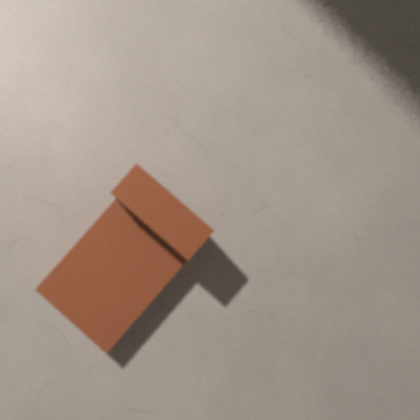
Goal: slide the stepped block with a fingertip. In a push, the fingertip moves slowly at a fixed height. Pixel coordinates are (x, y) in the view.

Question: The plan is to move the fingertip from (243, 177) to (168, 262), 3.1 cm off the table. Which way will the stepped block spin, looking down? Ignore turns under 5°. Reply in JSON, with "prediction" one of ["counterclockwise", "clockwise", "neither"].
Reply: {"prediction": "clockwise"}
